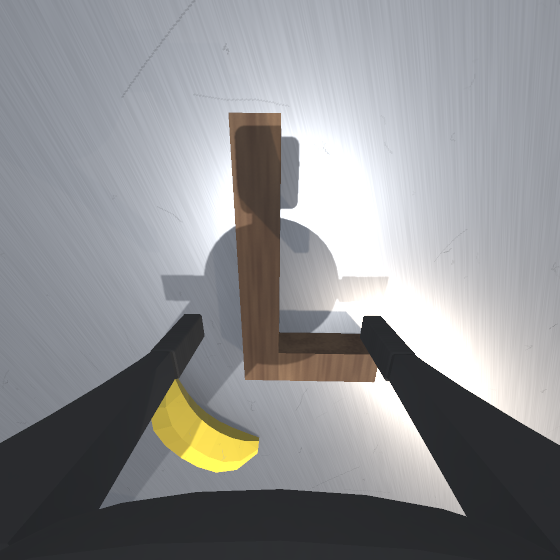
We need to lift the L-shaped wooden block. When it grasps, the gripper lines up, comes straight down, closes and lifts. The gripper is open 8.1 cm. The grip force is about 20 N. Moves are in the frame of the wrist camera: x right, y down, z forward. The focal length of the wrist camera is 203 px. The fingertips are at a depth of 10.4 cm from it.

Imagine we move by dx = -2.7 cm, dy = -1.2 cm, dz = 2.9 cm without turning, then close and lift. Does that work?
Yes

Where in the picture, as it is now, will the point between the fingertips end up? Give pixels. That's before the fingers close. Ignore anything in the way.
(241, 298)

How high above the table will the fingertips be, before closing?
1.0 cm

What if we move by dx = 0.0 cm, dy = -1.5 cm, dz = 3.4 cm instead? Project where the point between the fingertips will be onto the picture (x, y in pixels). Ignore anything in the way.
(281, 292)

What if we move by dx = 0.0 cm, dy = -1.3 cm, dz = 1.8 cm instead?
(281, 297)
